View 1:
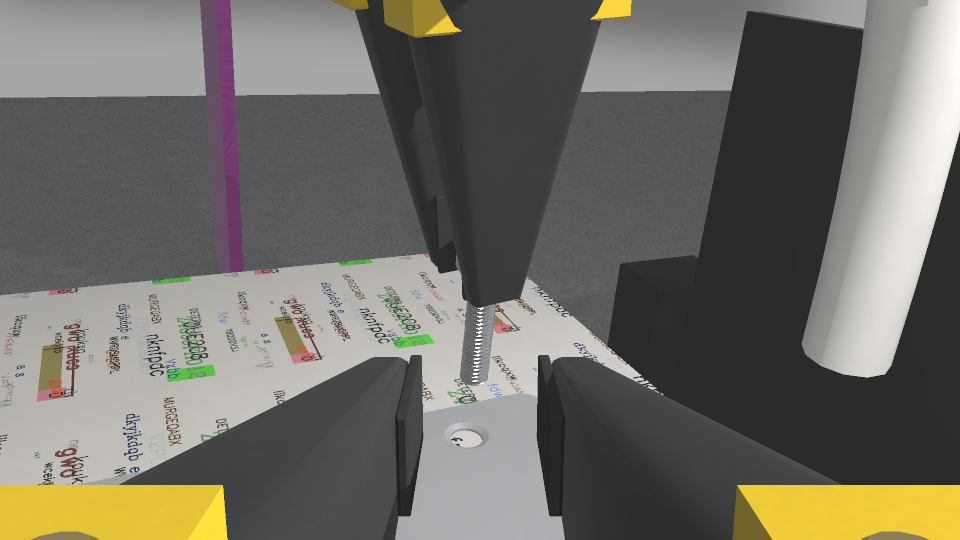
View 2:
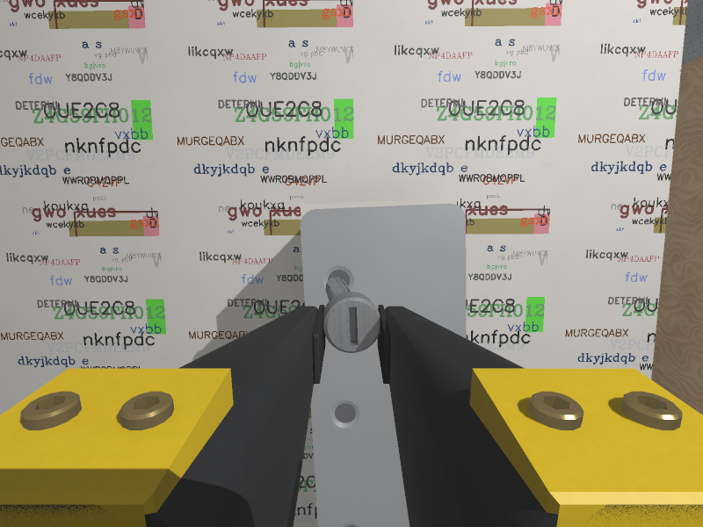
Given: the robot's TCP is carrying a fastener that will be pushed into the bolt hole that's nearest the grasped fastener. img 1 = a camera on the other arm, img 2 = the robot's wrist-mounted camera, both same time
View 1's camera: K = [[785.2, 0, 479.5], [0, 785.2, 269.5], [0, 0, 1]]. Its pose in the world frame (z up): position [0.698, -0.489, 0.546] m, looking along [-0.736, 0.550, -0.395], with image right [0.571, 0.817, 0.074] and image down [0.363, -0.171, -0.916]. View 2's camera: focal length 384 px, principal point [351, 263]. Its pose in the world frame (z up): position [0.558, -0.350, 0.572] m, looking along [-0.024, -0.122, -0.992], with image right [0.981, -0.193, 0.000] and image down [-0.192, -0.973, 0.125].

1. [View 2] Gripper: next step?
Swing the fastener's tail end 8° left and 3° toward the top of the picture, pivoting on its tip. Shift the fastener 1 mm toward the bottom of the picture. Then guide it straight in.
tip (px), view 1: [473, 377]
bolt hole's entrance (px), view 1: [466, 435]
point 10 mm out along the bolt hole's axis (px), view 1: [468, 405]
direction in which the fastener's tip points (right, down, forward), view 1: [-0.08, 0.84, 0.53]
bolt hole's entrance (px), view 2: [338, 281]
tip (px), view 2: [335, 287]
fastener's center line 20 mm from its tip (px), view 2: [342, 301]
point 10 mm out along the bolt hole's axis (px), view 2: [337, 285]
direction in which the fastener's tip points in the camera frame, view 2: [-0.14, -0.17, 0.97]
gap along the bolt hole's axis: 19 mm
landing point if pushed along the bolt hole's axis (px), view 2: [337, 278]
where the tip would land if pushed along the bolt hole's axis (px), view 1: [469, 433]
